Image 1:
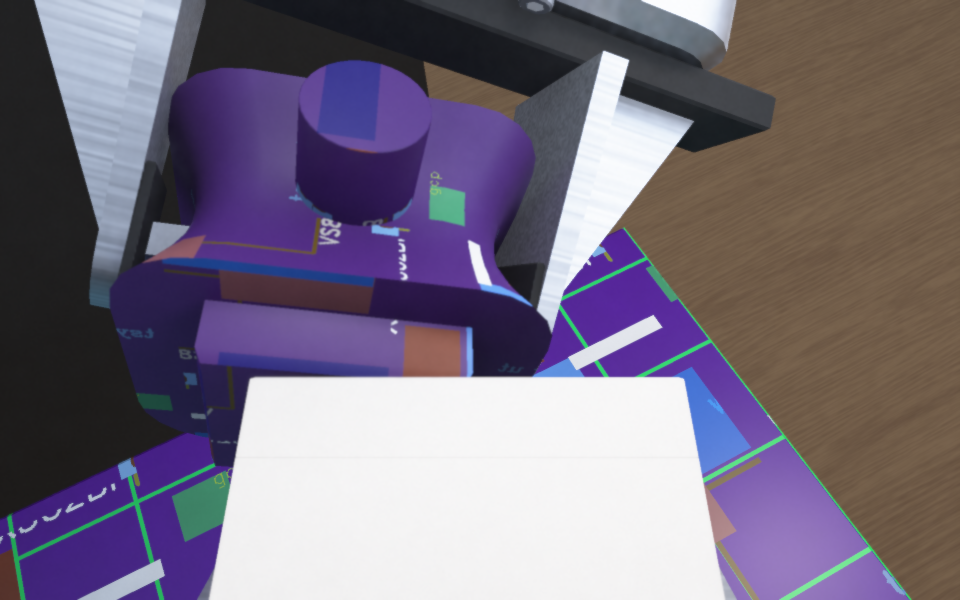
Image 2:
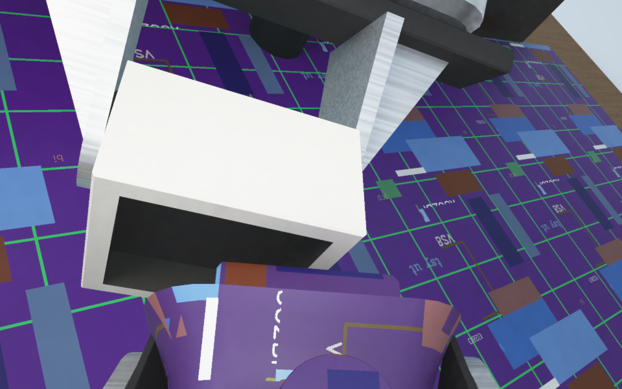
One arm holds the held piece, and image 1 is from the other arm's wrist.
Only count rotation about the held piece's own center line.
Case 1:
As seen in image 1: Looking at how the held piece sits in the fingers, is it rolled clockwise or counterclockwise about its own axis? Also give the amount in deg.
10° counterclockwise

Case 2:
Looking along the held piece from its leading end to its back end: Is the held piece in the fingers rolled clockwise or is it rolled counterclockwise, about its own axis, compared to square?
counterclockwise

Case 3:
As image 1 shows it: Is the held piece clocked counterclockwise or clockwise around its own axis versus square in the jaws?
counterclockwise

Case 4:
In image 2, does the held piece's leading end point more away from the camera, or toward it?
away
